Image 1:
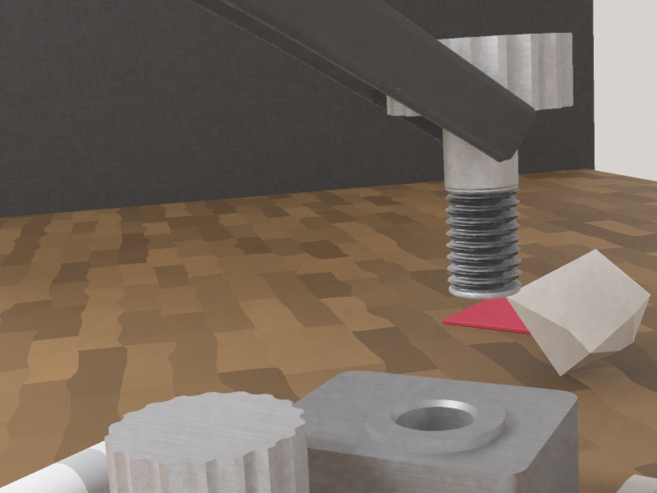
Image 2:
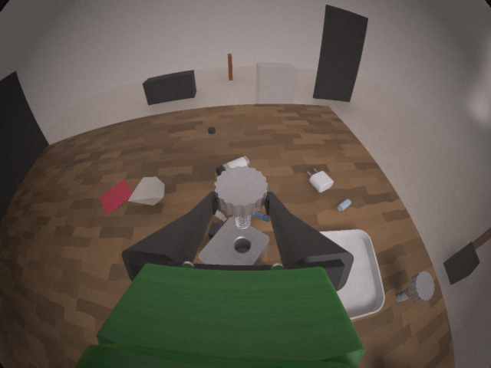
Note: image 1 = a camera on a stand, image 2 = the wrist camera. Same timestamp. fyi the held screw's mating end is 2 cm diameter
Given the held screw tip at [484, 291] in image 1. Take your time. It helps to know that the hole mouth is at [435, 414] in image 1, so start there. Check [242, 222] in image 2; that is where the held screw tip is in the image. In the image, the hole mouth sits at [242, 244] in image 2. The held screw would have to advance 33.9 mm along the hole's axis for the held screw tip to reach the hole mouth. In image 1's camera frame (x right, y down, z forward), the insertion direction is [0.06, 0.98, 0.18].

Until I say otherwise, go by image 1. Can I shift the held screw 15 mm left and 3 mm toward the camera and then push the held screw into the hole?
Yes. It's already straight, so go ahead.

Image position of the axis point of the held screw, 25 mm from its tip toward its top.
[481, 199]

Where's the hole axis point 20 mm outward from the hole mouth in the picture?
[432, 344]

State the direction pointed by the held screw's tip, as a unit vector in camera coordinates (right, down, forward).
[0.06, 0.98, 0.18]

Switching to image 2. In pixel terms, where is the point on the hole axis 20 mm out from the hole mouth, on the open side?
[241, 238]

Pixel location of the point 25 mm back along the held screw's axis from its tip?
[241, 210]

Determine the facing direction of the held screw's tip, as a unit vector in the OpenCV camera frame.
[0.00, 0.65, 0.76]

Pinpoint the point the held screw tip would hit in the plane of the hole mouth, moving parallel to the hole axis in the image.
[243, 234]

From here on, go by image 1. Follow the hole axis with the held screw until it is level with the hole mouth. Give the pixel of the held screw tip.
[488, 410]
